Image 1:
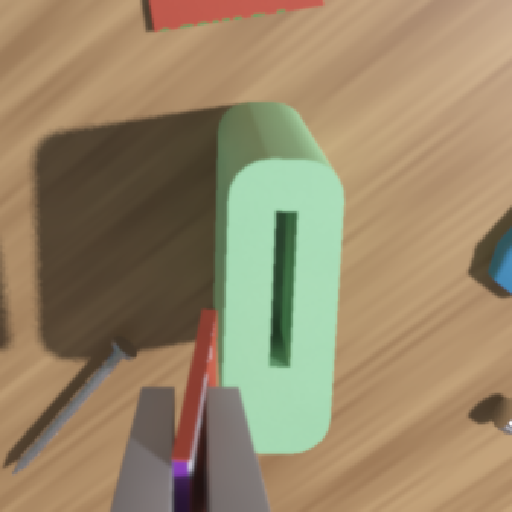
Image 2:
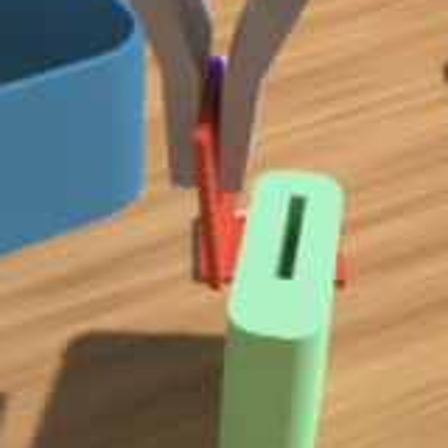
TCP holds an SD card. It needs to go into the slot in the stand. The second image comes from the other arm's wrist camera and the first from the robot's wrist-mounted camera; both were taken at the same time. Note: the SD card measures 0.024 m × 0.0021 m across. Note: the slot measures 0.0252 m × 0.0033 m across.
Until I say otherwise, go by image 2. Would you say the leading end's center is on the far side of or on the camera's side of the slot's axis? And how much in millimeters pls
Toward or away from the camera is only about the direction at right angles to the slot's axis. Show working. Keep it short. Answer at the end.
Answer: Image 2: leading end at (224, 244), slot at (291, 235)
Image 1: leading end at (209, 382), slot at (282, 291)
Let g be the gap along the axis, d the offset away from image 2's camera, and s the offset to the right in image 2
s ≈ -11.8 mm
In image 2 it looks -2.6 mm out along the axis: 0.79 g + 0.61 d + 0.02 s = -2.6
In image 1 it looks 10.1 mm out along the axis: 0.42 g - 0.89 d + 0.18 s = 10.1
Solving: g = 5.6 mm, d = -11.1 mm
Answer: 11.1 mm to the camera's side
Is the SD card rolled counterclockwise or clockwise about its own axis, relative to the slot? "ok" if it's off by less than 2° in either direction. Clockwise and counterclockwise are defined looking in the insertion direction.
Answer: ok
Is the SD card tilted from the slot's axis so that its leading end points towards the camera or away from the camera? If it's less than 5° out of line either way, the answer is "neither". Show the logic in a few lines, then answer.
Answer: Leading end at (224, 244)
30 mm back along its center line: (209, 105)
If it were straight, that would be at (232, 100)
The difference has a component of 5.3 px towards the camera
At about 3.31 px/mm, that's 5.3 / 3.31 = 1.6 mm
Its tail end leans asin(1.6 / 30) = 3° that way, so its leading end points away from the camera
Answer: neither
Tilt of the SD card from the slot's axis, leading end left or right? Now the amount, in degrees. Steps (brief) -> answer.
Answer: Leading end at (224, 244)
30 mm back along its center line: (209, 105)
If it were straight, that would be at (232, 100)
The difference has a component of 21.9 px left
At about 6.09 px/mm, that's 21.9 / 6.09 = 3.6 mm
Its tail end leans asin(3.6 / 30) = 7° that way, so its leading end points right
Answer: 7° right
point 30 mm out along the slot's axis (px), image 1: (312, 401)
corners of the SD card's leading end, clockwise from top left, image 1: (202, 308), (217, 309), (216, 451), (202, 450)
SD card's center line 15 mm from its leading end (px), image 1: (198, 449)
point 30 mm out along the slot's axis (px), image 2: (303, 98)
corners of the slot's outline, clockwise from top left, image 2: (289, 194), (307, 196), (292, 280), (273, 277)
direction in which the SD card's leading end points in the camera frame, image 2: [0.12, 0.83, 0.55]
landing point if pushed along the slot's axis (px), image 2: (222, 268)
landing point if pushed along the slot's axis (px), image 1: (208, 363)
